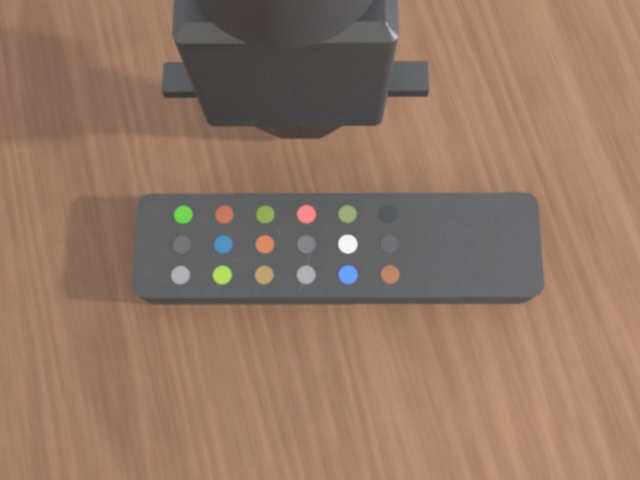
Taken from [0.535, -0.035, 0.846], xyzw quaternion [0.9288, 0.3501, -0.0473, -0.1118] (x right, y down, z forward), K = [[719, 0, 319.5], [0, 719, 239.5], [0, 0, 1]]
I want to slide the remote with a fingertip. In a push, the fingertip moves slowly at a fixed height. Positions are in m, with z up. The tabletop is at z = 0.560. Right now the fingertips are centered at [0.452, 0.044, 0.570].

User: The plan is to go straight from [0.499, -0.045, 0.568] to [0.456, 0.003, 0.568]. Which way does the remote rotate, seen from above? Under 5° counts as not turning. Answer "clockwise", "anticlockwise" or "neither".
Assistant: clockwise
